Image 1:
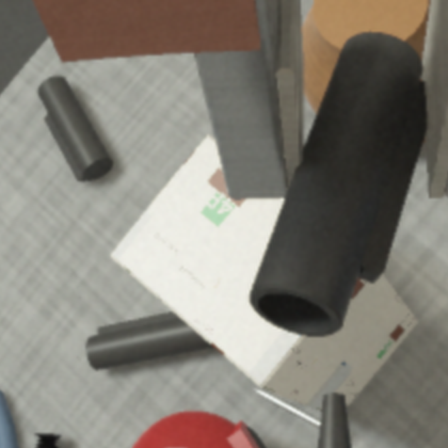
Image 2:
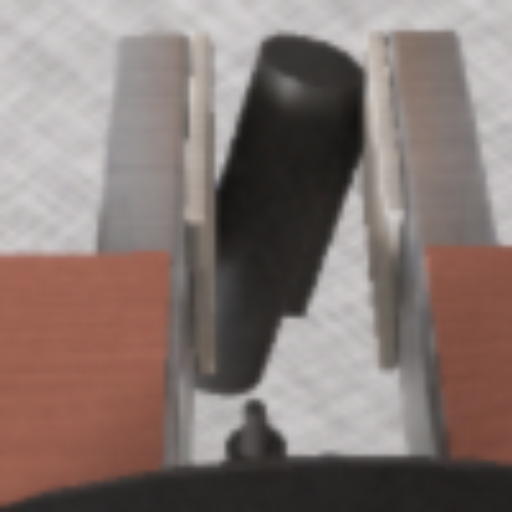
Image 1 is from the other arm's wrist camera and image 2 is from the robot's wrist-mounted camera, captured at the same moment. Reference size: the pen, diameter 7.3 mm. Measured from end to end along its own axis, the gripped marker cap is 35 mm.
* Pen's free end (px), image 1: (334, 395)
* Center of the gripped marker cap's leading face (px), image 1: (294, 313)
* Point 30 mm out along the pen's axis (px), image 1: (331, 131)
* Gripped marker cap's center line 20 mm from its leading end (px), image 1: (347, 159)
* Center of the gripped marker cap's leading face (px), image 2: (215, 366)
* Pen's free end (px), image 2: (254, 406)
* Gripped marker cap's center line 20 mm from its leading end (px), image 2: (267, 202)
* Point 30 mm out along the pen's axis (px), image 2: (248, 185)
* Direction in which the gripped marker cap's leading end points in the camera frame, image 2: [-0.29, 0.83, 0.47]
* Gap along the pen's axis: 8.0 mm
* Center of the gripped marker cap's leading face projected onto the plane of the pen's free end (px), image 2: (217, 419)
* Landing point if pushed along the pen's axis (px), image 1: (294, 391)
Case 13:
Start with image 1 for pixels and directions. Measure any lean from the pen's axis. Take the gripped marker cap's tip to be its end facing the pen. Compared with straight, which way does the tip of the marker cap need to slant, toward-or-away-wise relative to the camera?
Away from the camera
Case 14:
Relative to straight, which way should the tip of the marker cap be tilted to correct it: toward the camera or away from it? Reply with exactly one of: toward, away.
away
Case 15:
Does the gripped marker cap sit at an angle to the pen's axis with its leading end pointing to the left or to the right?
Left
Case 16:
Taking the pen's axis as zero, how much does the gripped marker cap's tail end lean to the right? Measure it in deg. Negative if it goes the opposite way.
16
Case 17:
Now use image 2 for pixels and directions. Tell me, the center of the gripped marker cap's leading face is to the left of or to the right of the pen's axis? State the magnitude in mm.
3.9 mm left
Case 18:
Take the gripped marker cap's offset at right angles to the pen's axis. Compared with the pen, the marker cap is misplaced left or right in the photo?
Left
